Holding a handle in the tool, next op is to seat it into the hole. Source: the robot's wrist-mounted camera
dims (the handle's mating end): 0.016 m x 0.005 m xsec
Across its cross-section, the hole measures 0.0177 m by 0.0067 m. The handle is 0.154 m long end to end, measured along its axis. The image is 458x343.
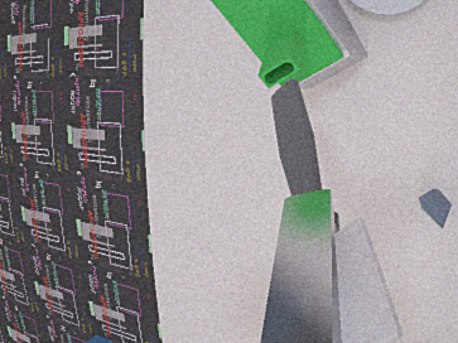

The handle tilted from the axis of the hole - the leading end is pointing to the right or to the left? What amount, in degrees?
left, 9 degrees
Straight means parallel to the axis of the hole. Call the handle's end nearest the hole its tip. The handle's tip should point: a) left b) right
b
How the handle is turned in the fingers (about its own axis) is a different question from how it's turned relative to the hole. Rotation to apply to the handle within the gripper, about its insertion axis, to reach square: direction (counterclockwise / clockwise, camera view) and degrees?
clockwise, 25°
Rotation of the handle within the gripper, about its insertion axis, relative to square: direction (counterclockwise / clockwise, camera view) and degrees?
counterclockwise, 25°
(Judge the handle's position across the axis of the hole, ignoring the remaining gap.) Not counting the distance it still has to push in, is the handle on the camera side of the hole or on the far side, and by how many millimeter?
On the camera side, 4.5 mm.
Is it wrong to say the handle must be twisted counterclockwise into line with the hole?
Yes
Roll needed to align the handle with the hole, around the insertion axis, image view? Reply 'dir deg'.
cw 7
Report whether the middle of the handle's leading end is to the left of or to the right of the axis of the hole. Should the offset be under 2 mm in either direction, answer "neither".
right
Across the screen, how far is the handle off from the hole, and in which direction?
4.0 mm to the right
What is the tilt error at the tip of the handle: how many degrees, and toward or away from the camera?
8° away from the camera
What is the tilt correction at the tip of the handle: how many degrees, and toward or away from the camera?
8° toward the camera
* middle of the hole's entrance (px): [278, 73]
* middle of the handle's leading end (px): [283, 87]
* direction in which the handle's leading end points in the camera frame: [-0.14, -0.60, 0.79]
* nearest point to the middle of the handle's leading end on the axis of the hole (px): [274, 93]
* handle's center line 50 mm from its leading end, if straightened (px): [271, 149]
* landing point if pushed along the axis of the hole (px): [288, 67]
